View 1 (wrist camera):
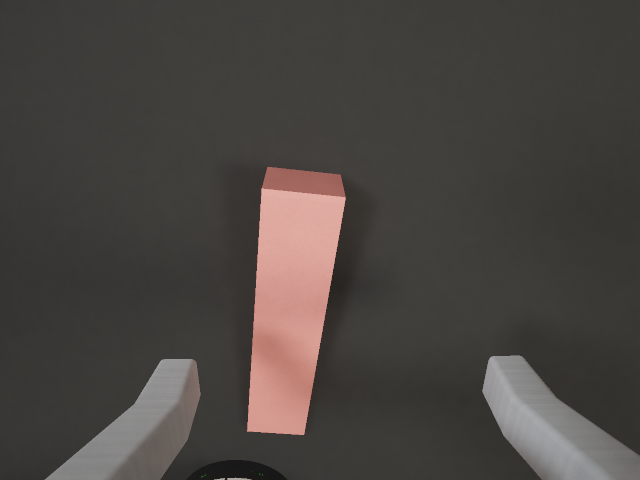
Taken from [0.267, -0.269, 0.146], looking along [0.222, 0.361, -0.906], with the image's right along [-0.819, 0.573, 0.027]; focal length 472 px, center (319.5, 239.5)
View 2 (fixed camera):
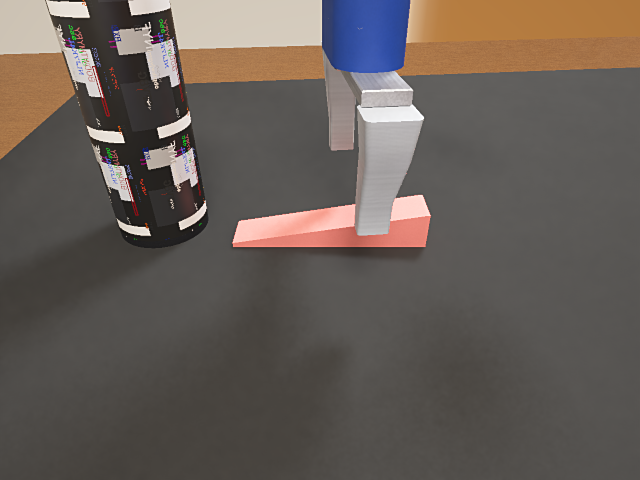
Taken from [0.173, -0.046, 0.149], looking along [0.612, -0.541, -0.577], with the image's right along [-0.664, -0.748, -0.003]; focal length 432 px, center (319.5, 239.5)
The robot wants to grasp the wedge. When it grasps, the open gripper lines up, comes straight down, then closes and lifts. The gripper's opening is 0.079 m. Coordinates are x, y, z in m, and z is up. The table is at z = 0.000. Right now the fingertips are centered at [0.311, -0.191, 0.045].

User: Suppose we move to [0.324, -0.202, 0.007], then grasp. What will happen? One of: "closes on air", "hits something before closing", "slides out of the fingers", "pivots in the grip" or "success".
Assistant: success

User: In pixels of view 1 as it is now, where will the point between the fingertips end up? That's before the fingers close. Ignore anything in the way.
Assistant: [287, 298]

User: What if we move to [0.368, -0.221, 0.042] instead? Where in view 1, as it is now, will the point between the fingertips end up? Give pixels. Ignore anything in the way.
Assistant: [119, 396]

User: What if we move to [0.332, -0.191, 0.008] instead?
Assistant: [287, 332]
